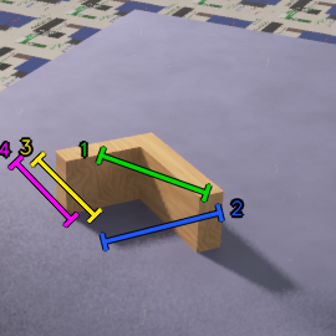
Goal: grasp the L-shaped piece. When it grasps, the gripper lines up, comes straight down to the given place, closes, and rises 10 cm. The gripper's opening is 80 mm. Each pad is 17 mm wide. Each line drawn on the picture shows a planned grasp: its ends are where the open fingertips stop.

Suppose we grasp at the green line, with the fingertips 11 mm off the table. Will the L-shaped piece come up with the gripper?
No.
